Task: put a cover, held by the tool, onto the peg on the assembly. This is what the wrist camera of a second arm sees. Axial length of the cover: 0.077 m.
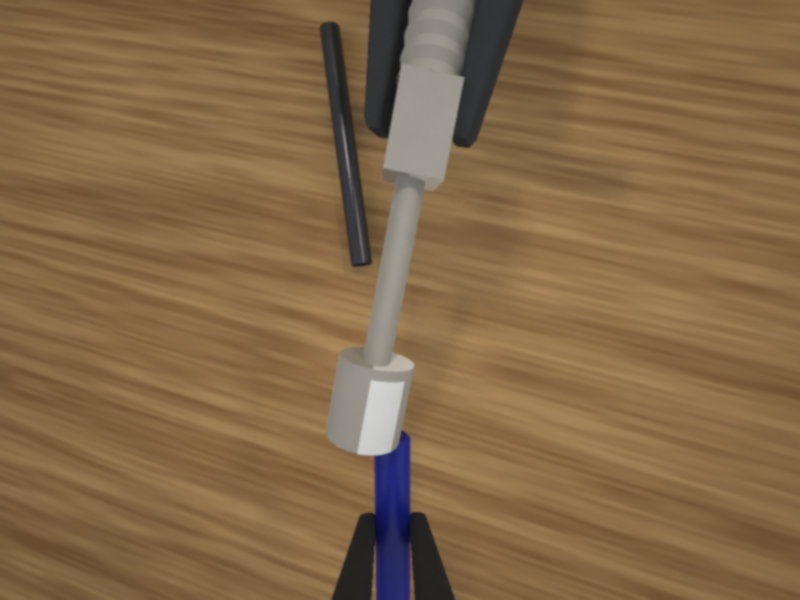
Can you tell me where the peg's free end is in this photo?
[392, 435]

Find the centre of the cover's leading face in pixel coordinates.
[362, 437]

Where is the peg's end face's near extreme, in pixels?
[392, 442]

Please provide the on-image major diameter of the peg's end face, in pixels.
29 px

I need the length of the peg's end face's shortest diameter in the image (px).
14 px

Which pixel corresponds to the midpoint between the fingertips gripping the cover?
[418, 137]

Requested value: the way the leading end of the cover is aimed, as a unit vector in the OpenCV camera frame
[-0.19, 0.97, 0.13]

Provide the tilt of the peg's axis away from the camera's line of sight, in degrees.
63°

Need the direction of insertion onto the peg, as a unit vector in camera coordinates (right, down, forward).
[0.00, 0.99, 0.16]

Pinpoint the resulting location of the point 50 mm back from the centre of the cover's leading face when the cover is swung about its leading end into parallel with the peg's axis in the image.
[357, 151]

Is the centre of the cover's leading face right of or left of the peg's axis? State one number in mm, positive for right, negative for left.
-5.8

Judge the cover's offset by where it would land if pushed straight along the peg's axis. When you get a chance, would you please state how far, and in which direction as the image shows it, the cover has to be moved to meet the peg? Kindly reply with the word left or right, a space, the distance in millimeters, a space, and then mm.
right 5.8 mm

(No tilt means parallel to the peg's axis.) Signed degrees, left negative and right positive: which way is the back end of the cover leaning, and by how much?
+11°

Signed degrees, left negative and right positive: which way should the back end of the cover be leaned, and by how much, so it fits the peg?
-11°

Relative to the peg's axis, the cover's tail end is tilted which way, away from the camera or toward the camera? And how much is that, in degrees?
Away, 1°

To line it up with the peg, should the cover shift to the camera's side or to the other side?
the other side

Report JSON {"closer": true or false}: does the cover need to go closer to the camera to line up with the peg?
{"closer": false}
